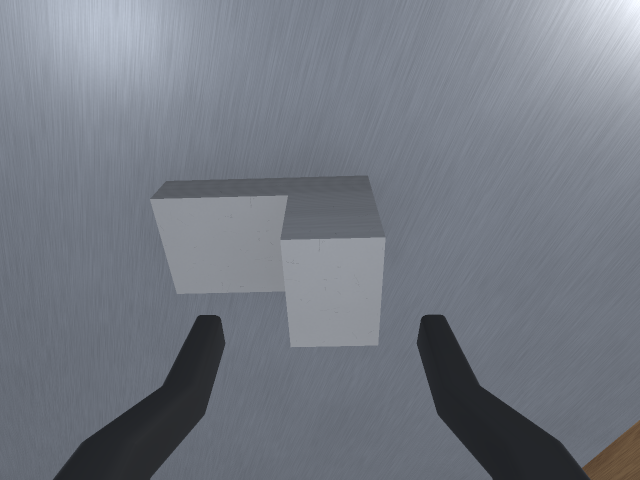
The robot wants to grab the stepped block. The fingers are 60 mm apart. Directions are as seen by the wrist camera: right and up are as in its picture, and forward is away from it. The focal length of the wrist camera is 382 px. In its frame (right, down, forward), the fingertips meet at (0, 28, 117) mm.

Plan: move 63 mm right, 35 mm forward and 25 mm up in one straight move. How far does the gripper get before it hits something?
About 24 mm
